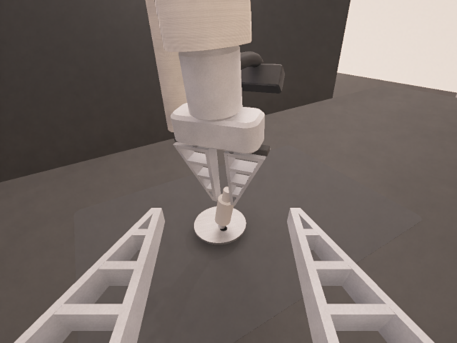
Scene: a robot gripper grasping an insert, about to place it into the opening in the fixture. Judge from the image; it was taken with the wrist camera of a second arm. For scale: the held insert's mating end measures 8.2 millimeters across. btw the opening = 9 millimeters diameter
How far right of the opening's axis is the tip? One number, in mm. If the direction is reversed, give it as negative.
-2.4

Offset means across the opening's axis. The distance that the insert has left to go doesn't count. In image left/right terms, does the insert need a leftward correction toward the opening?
No

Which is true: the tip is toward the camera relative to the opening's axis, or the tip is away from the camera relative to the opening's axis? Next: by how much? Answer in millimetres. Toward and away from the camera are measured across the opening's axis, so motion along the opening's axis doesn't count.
away, 1.5 mm

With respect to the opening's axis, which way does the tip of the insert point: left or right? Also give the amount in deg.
left, 10.0°

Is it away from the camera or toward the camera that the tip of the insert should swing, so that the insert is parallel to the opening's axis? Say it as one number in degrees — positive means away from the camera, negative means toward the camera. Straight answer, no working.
-4.7

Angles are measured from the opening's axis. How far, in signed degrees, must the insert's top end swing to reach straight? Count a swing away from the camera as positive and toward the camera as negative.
+4.7°
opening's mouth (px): [223, 228]
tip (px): [221, 226]
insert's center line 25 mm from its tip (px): [224, 210]
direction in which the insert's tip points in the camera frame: [-0.14, 0.80, 0.58]
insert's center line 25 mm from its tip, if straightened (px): [220, 209]
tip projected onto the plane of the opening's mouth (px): [221, 227]
